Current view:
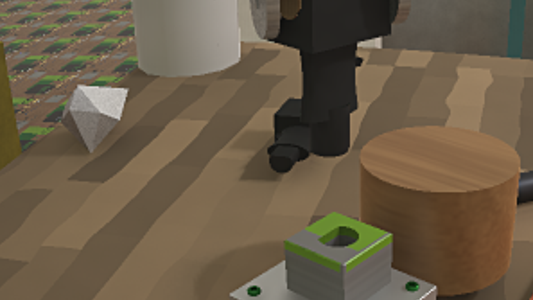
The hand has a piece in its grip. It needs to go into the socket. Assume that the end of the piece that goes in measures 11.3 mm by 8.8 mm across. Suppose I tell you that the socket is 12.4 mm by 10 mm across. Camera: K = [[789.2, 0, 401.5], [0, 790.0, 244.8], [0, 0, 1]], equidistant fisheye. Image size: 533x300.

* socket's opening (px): (338, 236)
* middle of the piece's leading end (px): (329, 149)
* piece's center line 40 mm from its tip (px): (329, 10)
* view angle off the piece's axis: 67°
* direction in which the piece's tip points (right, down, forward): [-0.03, 0.87, 0.50]
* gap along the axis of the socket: 27.0 mm
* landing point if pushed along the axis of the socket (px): (331, 232)
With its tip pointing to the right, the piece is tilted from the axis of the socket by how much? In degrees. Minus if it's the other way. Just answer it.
-1
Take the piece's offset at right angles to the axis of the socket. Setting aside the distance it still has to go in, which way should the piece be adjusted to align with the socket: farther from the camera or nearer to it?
Nearer
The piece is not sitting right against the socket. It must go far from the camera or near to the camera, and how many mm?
Near to the camera, by 2.1 mm.
